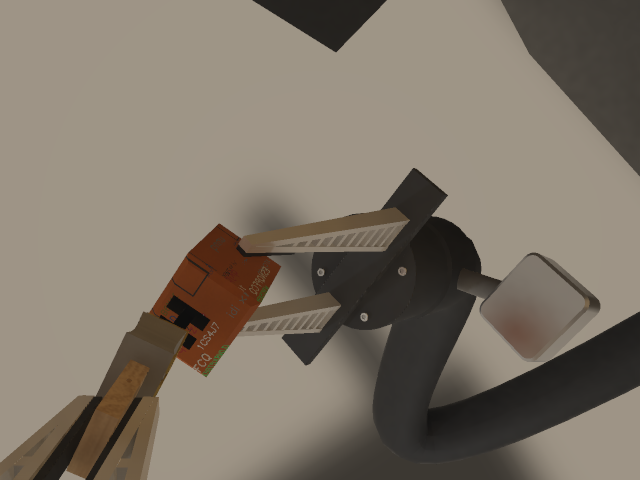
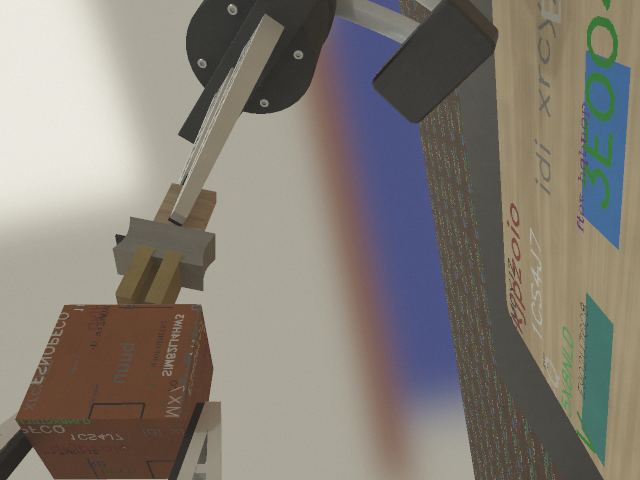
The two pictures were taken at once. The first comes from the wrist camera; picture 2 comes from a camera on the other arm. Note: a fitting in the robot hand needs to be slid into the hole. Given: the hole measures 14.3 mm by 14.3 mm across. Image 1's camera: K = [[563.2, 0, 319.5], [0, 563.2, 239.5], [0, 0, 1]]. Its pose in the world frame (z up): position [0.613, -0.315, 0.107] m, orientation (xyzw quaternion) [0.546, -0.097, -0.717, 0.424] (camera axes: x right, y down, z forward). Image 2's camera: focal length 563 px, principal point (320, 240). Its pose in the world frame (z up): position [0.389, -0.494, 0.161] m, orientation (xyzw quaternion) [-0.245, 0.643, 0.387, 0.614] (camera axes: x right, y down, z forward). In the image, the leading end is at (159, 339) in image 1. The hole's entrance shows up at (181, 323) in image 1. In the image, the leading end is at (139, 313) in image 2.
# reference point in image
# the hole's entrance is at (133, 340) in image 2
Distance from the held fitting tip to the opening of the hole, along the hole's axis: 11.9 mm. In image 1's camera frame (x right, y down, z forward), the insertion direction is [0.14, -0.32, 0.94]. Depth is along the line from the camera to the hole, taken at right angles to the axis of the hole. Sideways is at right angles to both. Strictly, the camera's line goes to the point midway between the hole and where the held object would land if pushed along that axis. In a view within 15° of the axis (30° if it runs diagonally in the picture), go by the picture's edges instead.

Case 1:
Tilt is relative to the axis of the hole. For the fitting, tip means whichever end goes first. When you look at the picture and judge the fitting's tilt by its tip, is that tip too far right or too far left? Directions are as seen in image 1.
The tip is too far left.
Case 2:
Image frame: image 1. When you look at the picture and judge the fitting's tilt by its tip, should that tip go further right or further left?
The tip should go further right.
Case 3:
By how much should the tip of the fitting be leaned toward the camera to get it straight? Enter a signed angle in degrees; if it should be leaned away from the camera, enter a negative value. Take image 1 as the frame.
9°
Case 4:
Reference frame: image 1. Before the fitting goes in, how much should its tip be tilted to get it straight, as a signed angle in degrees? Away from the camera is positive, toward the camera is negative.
-9°
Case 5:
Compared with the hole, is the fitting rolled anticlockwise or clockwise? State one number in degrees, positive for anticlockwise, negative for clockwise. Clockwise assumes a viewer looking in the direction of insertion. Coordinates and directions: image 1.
+7
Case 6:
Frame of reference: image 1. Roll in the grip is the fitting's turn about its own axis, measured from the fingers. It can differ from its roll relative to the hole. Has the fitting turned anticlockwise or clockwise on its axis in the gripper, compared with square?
clockwise
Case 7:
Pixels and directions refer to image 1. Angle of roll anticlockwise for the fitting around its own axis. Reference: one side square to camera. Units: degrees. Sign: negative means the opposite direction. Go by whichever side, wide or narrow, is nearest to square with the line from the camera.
+6
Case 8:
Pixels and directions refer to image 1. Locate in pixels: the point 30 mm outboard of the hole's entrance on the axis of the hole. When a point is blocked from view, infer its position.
(142, 371)
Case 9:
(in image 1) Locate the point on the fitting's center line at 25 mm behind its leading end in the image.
(135, 377)
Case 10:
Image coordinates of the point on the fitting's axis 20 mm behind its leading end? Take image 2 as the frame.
(162, 263)
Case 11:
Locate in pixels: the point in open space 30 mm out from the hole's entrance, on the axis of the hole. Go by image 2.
(155, 266)
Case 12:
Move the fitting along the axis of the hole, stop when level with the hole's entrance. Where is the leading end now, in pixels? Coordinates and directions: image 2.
(130, 344)
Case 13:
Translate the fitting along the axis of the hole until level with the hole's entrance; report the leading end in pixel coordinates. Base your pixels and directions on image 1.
(174, 322)
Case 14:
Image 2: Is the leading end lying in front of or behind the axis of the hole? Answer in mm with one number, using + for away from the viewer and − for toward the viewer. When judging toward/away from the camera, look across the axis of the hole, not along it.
+2
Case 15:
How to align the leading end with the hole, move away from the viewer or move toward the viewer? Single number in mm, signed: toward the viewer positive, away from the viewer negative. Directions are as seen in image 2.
+2
